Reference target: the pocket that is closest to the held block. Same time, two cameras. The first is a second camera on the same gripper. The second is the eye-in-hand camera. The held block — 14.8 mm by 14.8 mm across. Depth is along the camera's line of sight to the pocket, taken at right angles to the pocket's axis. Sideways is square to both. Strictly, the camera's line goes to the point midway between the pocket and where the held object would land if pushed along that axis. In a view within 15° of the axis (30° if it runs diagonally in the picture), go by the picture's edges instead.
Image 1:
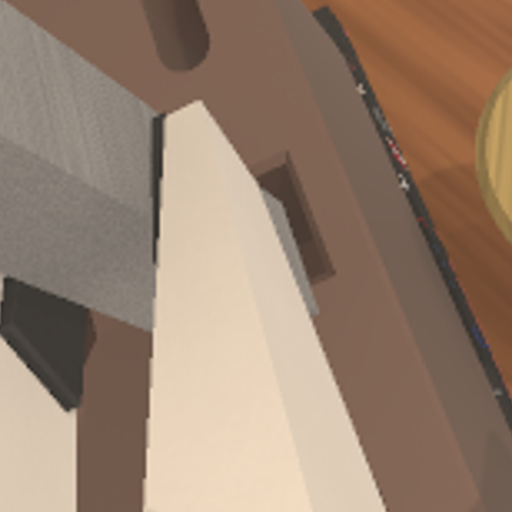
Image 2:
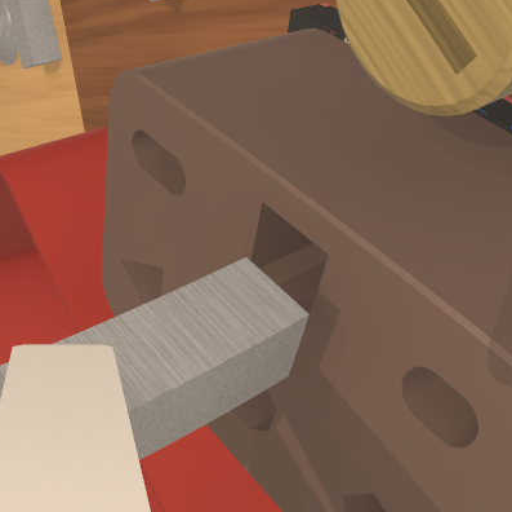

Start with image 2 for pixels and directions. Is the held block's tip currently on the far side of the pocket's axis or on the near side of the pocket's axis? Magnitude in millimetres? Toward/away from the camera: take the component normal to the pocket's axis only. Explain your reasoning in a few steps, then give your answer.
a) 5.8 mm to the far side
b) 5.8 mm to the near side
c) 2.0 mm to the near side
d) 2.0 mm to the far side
Image 2: tip at (269, 316), pocket at (279, 267)
Image 1: tip at (250, 279), pocket at (250, 238)
Let g be the gap along the axis, d the offset away from image 2's camera, and s the offset downward in image 2
s ≈ 6.8 mm
In image 2 it looks 4.6 mm out along the axis: 0.8 g + 0.6 d - 0.02 s = 4.6
In image 1 it looks -2.8 mm out along the axis: 0.42 g + 0.85 d - 0.32 s = -2.8
Solving: g = 10.3 mm, d = -5.8 mm
So: b

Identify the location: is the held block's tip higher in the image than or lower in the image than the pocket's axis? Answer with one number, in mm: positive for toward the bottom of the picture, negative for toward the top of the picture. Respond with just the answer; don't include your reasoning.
6.8

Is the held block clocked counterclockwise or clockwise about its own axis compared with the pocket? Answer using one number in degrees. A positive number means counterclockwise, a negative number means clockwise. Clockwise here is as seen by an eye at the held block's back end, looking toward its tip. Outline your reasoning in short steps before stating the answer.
Across its tip, its midline runs from (242, 290) to (298, 344)
Matched to the pocket, that would run from (242, 291) to (298, 343)
So it's rolled about 2° clockwise
So: -2
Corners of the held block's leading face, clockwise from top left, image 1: (189, 248), (281, 207), (316, 312), (219, 353)
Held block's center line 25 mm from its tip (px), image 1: (170, 234)
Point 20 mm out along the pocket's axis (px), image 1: (195, 198)
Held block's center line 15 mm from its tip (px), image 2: (196, 355)
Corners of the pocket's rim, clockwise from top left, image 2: (256, 204), (322, 257), (301, 329), (242, 275)
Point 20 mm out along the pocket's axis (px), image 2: (188, 308)
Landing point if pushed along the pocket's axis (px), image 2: (315, 293)
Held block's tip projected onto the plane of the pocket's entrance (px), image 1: (277, 296)
